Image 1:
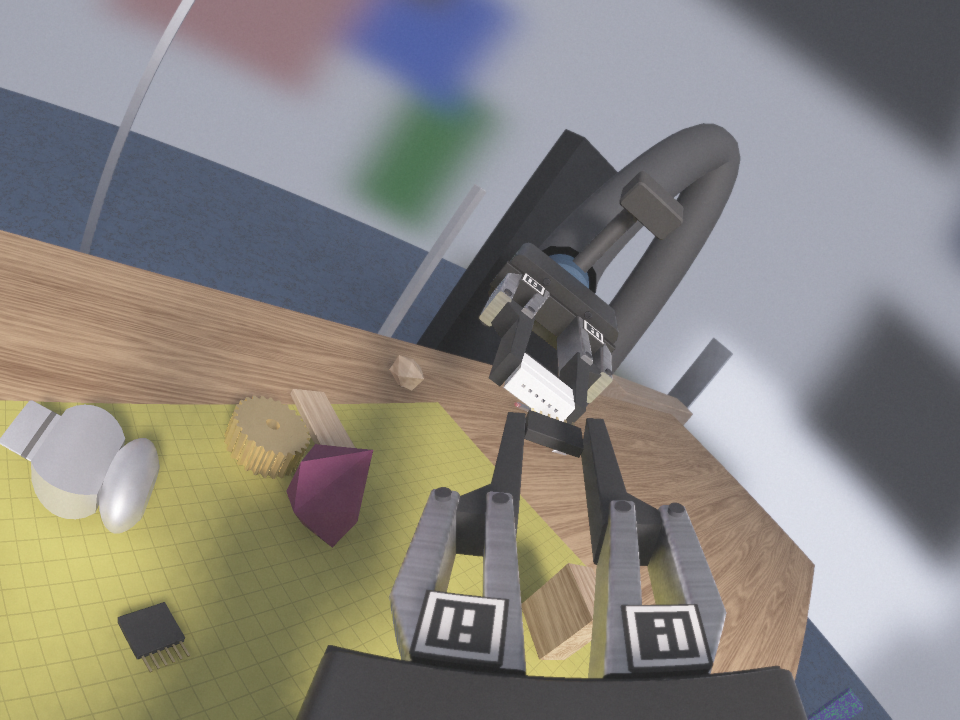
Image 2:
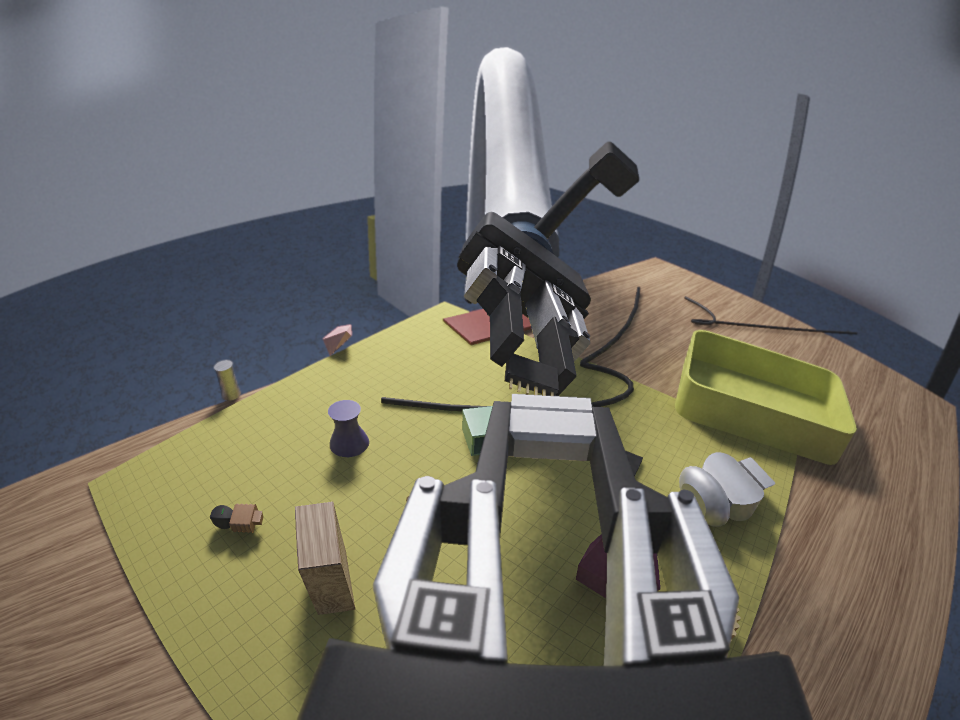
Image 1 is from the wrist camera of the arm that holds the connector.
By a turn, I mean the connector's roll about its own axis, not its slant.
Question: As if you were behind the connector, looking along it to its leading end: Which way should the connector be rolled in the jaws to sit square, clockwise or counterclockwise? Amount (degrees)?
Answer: counterclockwise, 16.3°
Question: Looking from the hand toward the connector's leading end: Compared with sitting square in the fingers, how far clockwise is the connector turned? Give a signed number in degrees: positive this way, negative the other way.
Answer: 16.3
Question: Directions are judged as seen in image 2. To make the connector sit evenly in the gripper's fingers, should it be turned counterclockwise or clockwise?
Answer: clockwise
